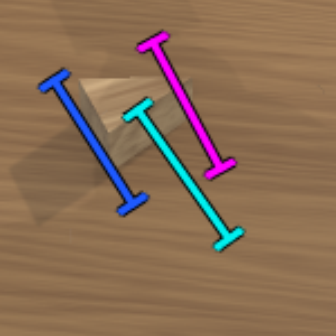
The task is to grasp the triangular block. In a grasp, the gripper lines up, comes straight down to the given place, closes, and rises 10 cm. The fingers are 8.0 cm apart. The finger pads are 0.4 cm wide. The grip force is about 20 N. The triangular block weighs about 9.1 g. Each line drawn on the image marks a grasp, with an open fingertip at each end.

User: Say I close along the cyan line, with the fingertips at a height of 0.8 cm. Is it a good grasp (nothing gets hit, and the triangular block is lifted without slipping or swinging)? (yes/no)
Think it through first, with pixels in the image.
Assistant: Open fingertips: (137, 110) and (228, 238)
Way in: a finger hits the triangular block at (140, 84).
Answer: no
